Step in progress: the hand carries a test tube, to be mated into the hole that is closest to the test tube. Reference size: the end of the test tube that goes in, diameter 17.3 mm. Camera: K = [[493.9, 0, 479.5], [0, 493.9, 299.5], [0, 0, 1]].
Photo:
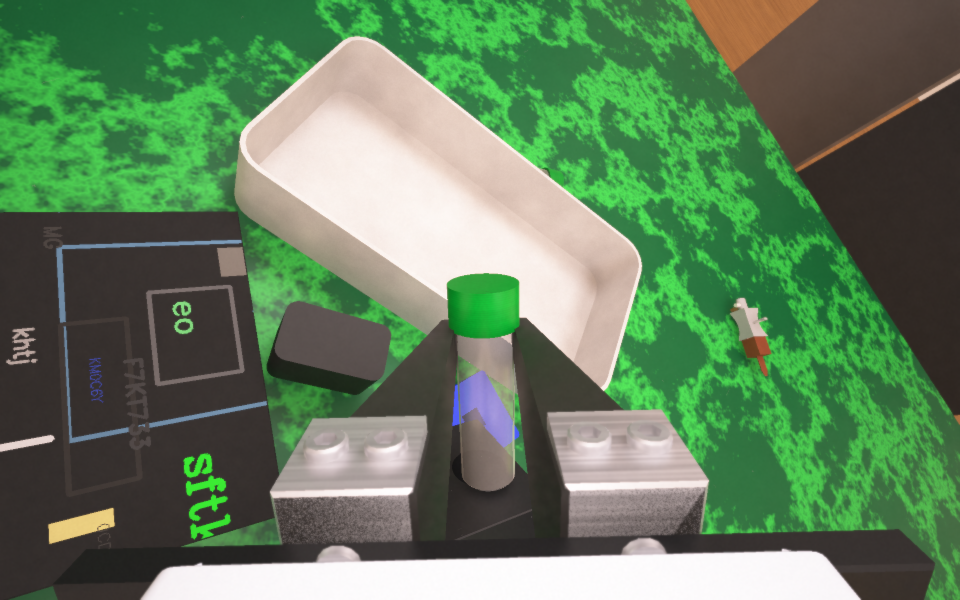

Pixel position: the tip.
(488, 475)

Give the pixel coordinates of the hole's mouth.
(479, 467)

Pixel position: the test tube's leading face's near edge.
(487, 491)

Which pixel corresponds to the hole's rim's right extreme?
(506, 469)

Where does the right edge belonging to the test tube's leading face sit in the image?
(512, 475)

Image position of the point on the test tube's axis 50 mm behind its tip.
(484, 332)

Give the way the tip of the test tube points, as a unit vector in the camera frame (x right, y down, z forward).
[0.03, 0.95, 0.31]

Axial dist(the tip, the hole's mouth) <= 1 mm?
Yes

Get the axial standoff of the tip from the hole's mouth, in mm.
1.0 mm

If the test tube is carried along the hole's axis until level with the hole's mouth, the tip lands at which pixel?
(488, 477)

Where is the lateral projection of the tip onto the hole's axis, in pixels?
(479, 465)

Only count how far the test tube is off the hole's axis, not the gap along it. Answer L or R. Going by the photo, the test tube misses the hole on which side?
R

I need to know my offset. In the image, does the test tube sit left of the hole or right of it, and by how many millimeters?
Right of it, 3.2 mm

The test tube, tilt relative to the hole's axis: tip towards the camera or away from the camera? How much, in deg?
Towards, 2°

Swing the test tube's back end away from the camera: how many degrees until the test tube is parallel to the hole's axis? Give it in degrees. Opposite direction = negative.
-2

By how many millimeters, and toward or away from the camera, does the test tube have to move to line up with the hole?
4.5 mm away from the camera.

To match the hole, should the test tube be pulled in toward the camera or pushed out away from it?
Pushed out

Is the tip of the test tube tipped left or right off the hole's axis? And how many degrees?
Right, 5°
